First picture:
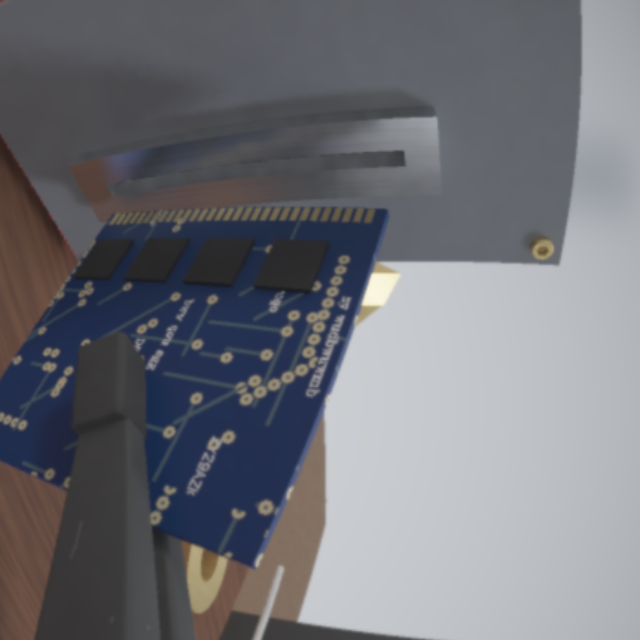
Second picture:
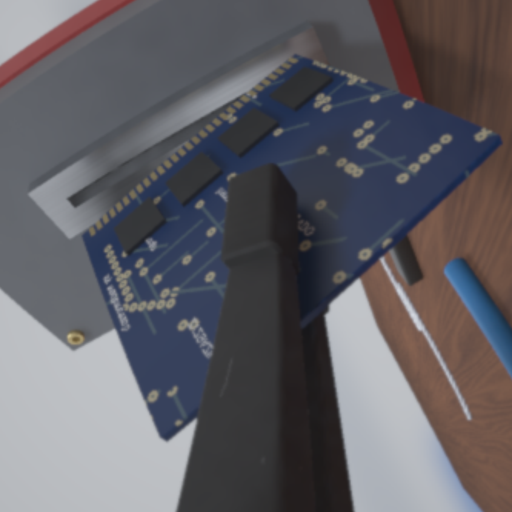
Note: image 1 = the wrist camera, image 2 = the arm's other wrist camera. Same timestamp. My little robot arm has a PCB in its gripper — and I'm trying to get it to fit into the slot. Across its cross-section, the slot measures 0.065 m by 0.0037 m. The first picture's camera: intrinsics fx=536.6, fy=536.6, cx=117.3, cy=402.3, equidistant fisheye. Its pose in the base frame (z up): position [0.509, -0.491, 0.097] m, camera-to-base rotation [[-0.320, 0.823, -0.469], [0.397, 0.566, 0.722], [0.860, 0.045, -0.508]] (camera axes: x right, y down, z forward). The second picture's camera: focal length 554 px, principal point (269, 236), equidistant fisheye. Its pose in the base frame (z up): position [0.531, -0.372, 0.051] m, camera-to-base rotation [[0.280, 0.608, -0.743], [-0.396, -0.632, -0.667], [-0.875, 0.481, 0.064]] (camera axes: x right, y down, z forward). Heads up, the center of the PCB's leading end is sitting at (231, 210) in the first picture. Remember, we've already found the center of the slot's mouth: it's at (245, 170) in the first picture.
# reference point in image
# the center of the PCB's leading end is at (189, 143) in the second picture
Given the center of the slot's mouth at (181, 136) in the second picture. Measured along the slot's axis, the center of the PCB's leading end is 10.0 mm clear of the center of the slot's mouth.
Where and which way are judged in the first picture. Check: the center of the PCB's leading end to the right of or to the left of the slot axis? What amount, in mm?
0.3 mm left

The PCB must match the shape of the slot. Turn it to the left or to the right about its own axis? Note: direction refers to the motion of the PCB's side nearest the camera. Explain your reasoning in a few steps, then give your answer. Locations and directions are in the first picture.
Across its leading end, its midline runs from (118, 215) to (383, 211)
Matched to the slot, that would run from (112, 206) to (385, 223)
So it's rolled about 5° to the left
So: right

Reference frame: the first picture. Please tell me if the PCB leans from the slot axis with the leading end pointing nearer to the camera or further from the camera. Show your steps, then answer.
If it were straight, the PCB would be seen about 39° from end-on
It's seen about 49° from end-on
Its tail end leans 49 - 39 = 10° further from the camera, so its leading end points nearer to the camera
So: nearer

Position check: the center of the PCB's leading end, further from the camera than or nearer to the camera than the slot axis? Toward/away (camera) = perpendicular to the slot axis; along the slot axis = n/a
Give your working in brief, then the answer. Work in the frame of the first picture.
The first picture: leading end at (231, 210), slot at (245, 170)
The second picture: leading end at (189, 143), slot at (181, 136)
Let g be the gap along the axis, d the offset away from the first picture's camera, and s the offset to the right in the first picture
s ≈ -0.3 mm
In the first picture it looks 8.4 mm out along the axis: 0.56 g + 0.83 d = 8.4
In the second picture it looks 2.1 mm out along the axis: 0.49 g - 0.84 d - 0.23 s = 2.1
Solving: g = 10.0 mm, d = 3.4 mm
So: further
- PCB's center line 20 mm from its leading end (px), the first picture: (190, 284)
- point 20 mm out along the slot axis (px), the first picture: (227, 229)
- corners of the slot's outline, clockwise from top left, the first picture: (105, 184), (404, 150), (406, 166), (112, 196)
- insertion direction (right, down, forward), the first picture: [0.32, -0.82, 0.47]
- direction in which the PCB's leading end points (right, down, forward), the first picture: [0.47, -0.83, 0.29]
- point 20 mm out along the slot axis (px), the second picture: (195, 180)
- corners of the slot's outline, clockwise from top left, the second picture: (66, 198), (298, 64), (303, 76), (74, 208)
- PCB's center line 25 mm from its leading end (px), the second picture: (233, 185)
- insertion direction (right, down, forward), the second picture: [-0.28, -0.61, 0.74]
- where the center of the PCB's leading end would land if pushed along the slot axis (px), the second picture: (182, 123)
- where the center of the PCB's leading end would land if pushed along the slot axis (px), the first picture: (240, 182)
